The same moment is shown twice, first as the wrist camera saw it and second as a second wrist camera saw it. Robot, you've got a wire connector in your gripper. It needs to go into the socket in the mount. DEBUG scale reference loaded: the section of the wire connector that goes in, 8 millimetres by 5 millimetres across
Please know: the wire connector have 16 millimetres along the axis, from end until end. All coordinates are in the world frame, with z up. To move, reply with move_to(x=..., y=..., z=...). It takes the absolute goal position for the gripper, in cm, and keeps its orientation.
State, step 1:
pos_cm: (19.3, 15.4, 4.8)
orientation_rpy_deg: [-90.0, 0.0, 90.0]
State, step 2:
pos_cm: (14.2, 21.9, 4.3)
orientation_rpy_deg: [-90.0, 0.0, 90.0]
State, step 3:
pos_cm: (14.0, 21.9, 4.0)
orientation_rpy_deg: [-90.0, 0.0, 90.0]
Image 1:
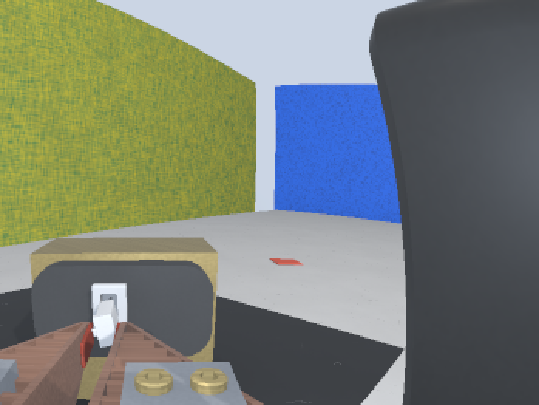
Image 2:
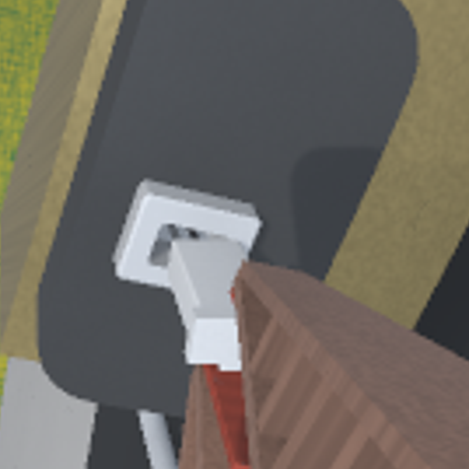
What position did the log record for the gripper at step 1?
(19.3, 15.4, 4.8)
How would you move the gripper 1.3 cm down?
move_to(x=14.0, y=21.9, z=2.7)
